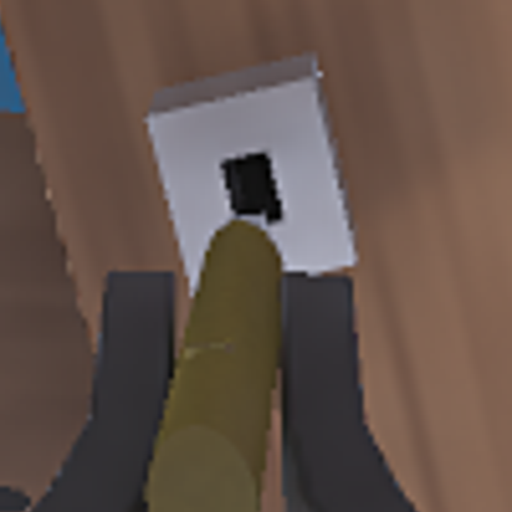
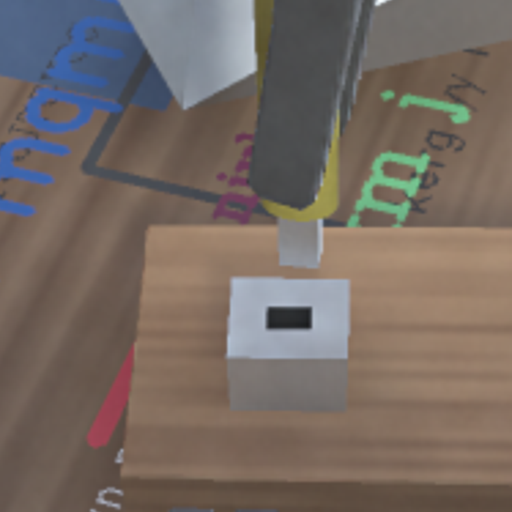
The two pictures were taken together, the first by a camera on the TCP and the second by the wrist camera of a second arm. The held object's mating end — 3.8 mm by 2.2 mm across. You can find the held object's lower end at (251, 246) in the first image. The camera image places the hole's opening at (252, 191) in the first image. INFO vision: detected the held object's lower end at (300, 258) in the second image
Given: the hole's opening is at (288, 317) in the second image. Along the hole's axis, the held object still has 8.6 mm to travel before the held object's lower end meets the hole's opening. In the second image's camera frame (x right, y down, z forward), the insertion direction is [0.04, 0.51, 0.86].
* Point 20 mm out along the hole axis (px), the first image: (239, 279)
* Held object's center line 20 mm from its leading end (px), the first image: (231, 349)
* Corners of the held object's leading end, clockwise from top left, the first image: (227, 217), (266, 212), (274, 275), (236, 279)
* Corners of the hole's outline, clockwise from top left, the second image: (267, 307), (310, 307), (310, 328), (266, 328)
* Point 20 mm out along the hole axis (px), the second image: (285, 167)
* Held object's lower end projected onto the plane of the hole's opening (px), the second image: (300, 318)
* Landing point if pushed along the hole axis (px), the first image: (256, 210)

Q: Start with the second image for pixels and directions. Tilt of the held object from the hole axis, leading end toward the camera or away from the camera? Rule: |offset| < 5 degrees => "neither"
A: neither

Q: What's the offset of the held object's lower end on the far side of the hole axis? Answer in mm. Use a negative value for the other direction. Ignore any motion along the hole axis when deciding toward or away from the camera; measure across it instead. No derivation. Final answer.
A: -0.1

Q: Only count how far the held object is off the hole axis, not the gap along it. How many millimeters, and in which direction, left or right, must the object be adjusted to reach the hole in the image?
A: 1.2 mm, left

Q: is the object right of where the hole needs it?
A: yes
